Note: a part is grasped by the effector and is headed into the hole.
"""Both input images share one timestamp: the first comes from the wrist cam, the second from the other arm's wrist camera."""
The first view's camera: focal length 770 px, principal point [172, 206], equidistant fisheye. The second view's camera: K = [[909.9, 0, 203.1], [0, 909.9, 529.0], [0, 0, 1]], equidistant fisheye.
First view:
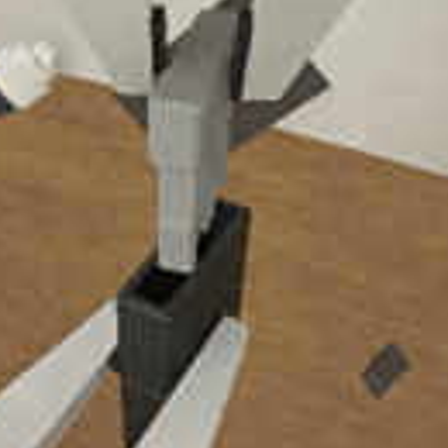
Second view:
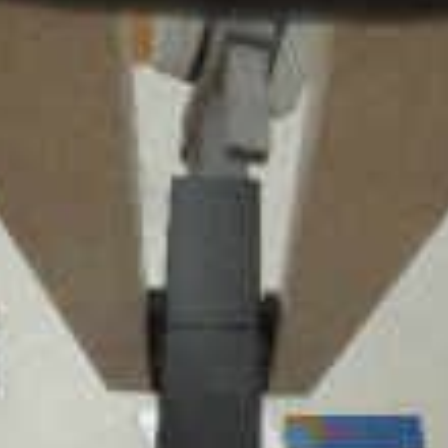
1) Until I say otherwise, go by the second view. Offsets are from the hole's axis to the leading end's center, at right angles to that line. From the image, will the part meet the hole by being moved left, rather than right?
Yes
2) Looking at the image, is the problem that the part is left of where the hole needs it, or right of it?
It's right of it.
